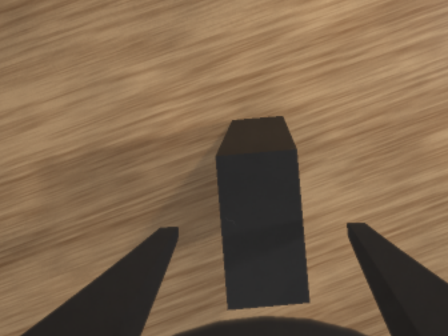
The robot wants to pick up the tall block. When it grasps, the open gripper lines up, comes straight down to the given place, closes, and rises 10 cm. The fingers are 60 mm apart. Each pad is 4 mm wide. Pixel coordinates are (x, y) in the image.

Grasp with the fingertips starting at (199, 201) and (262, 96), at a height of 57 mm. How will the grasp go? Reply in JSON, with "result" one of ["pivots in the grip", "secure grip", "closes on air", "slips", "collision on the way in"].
{"result": "slips"}
